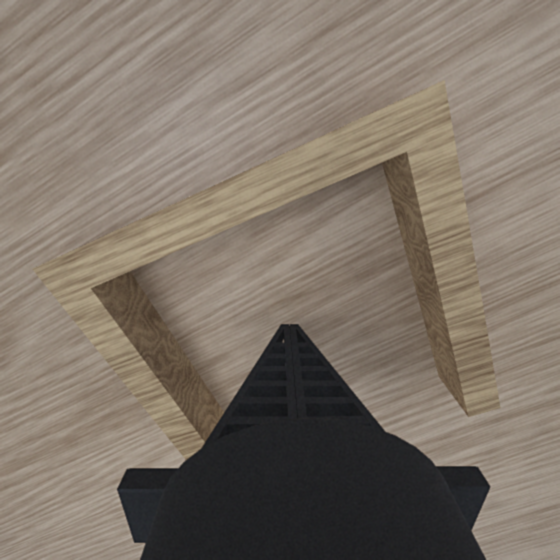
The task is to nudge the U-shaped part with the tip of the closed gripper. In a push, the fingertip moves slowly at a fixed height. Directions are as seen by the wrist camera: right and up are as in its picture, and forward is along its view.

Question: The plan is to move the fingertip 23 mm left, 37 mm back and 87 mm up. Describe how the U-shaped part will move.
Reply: It slides along with almost no turn.
